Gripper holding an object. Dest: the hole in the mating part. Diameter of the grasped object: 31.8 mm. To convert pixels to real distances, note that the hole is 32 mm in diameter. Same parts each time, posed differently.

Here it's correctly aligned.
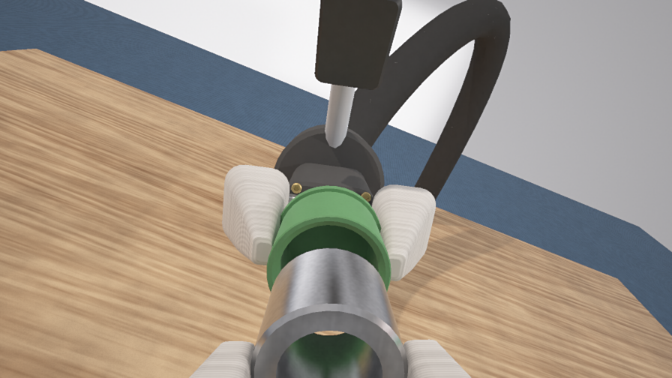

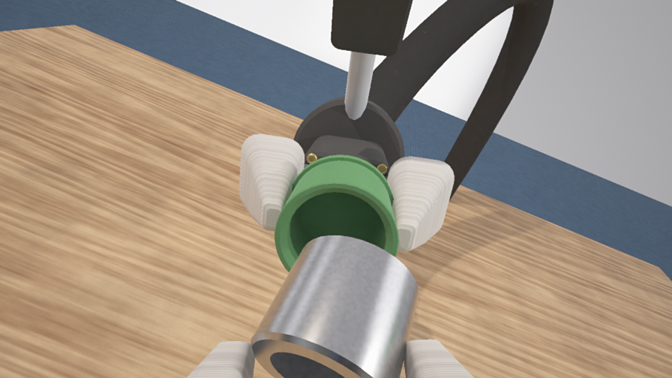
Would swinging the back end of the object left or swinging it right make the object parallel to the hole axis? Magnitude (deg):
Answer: 17° right
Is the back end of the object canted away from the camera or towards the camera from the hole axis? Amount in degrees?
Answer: 24° away
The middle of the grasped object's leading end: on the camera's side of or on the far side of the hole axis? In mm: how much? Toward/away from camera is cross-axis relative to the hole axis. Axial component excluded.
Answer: 0.4 mm to the camera's side
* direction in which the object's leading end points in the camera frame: [0.37, -0.63, 0.68]
